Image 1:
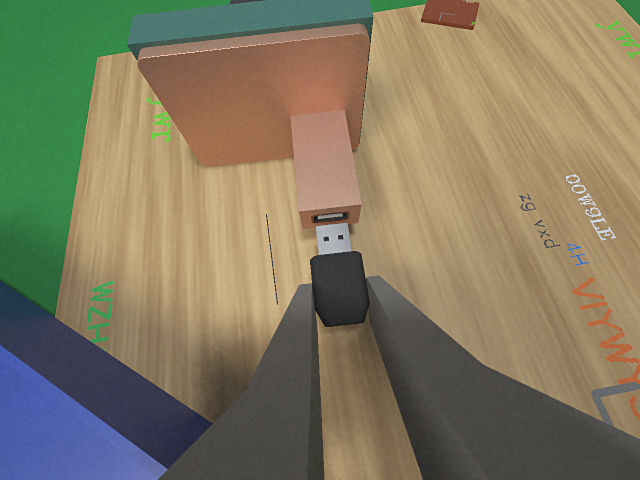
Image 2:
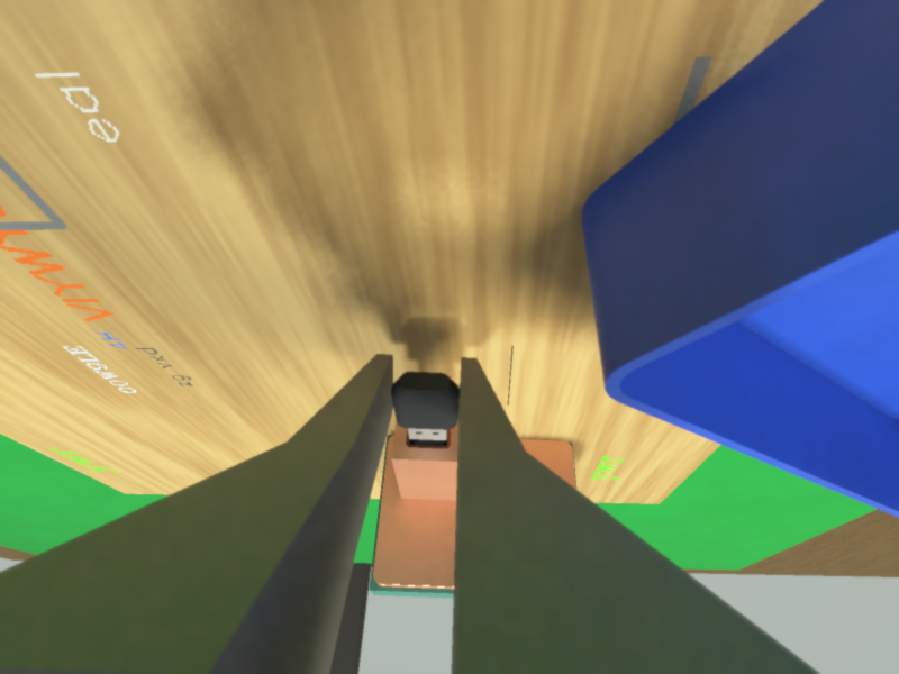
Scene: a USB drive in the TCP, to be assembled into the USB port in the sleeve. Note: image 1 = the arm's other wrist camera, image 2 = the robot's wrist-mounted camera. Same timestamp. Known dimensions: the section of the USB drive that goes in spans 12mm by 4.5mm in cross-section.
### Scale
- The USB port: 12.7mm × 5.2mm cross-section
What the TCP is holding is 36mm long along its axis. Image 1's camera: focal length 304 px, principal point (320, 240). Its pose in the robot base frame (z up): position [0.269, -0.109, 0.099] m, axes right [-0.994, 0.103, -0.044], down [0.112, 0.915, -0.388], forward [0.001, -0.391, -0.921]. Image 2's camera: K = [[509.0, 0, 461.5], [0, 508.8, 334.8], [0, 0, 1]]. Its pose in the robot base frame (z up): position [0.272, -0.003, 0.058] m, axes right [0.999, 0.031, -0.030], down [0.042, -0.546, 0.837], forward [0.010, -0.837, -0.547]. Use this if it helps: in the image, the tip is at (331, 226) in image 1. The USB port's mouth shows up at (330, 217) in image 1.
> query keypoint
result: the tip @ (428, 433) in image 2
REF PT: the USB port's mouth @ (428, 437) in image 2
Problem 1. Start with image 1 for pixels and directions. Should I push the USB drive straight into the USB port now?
Yes. It's lined up and straight, so slide it straight in.
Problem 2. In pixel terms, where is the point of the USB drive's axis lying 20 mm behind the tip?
(338, 277)
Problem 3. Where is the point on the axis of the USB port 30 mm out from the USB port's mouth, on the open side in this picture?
(340, 294)
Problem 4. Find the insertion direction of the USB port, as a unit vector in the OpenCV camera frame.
[-0.10, -0.91, 0.39]
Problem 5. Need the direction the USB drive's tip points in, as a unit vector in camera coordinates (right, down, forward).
[-0.10, -0.92, 0.39]
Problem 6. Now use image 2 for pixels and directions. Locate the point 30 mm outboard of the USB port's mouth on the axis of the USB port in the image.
(426, 397)
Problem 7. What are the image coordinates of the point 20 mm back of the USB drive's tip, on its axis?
(426, 407)
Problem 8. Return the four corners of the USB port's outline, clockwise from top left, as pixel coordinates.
(410, 429), (448, 431), (447, 446), (408, 444)
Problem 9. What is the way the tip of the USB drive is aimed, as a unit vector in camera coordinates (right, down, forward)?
[-0.03, 0.55, 0.84]
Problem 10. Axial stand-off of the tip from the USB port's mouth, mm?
3.9 mm
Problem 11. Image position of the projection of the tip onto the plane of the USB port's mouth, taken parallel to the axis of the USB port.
(428, 438)
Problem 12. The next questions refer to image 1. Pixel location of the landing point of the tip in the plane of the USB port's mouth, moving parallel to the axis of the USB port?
(330, 217)
